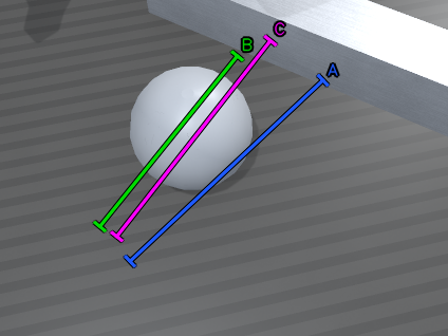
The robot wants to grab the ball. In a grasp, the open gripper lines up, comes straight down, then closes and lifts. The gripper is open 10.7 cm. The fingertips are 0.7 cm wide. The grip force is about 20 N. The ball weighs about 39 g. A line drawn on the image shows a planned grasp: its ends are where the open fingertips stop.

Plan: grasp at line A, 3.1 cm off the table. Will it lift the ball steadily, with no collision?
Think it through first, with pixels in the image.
Open fingertips: (130, 261) and (322, 80)
Way in: clear.
The fingers overlap it by 0.6 cm from their tips.
They meet a corner or a slope.
That's too steep for friction to hold.
Answer: No
